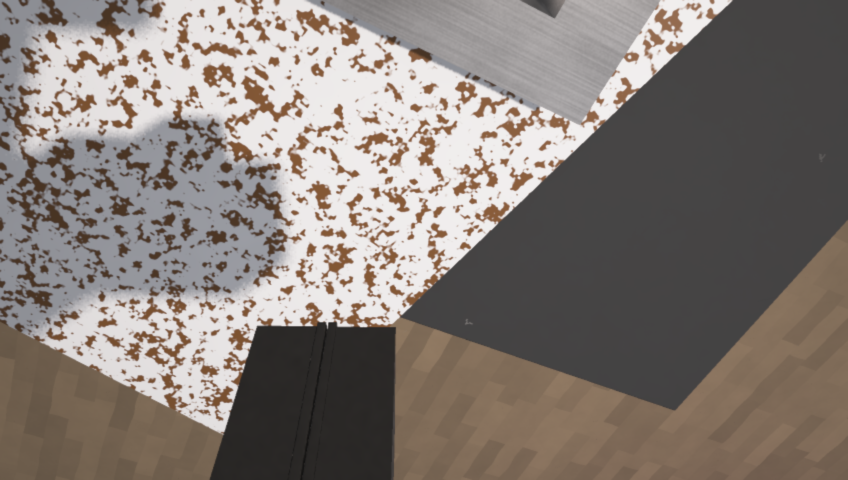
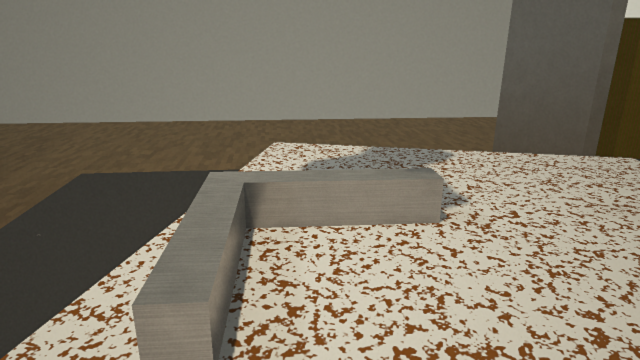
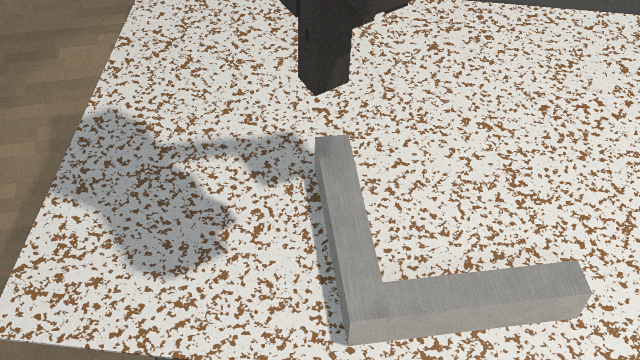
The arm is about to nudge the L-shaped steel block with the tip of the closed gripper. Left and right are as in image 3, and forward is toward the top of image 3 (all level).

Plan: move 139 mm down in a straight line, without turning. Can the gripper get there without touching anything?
Yes
